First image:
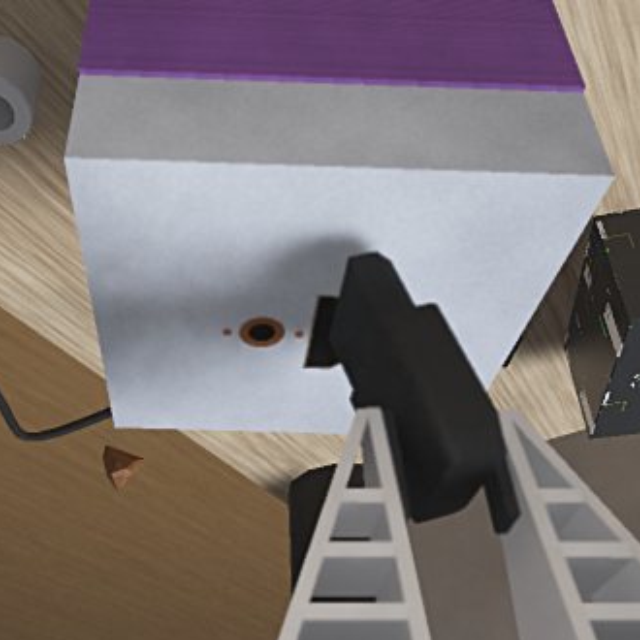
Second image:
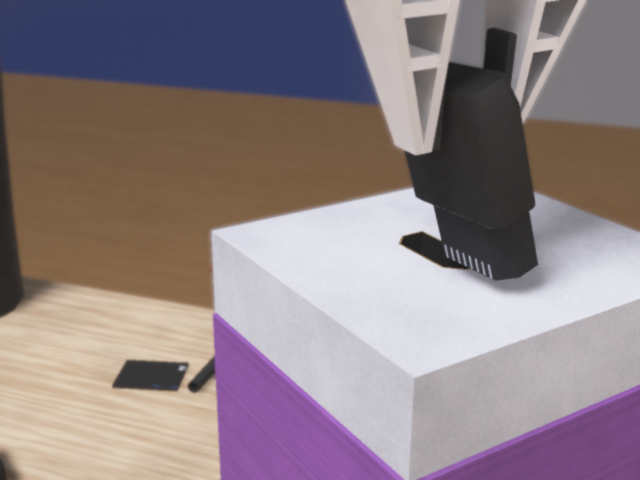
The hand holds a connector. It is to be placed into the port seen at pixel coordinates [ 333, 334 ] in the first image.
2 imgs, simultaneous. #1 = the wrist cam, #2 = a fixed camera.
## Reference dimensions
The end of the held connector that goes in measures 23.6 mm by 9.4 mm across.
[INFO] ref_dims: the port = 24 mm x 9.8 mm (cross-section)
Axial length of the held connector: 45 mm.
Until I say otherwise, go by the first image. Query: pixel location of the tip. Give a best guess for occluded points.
(359, 294)
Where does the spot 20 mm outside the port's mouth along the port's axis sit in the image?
(339, 409)
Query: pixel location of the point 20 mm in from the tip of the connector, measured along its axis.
(399, 374)
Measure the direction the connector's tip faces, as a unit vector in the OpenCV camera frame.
[-0.29, -0.85, 0.45]
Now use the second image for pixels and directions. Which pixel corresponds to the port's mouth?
(436, 251)
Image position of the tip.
(484, 258)
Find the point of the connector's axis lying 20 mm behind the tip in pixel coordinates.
(469, 182)
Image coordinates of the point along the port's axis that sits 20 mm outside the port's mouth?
(441, 173)
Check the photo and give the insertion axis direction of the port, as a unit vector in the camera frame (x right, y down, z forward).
[-0.01, 0.93, 0.38]
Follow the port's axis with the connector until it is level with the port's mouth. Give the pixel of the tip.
(483, 279)
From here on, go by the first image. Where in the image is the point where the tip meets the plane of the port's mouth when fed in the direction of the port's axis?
(357, 275)
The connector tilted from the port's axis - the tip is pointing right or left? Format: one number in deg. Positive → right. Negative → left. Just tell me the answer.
-17
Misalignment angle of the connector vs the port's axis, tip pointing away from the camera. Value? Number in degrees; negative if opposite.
-6
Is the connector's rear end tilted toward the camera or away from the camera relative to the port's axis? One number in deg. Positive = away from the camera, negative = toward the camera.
6
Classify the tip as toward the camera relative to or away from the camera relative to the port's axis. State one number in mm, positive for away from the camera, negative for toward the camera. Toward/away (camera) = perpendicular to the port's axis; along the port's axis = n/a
-17.5
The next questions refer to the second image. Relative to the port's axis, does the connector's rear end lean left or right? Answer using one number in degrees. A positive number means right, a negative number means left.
-14
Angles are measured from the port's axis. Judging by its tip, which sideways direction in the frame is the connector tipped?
Right
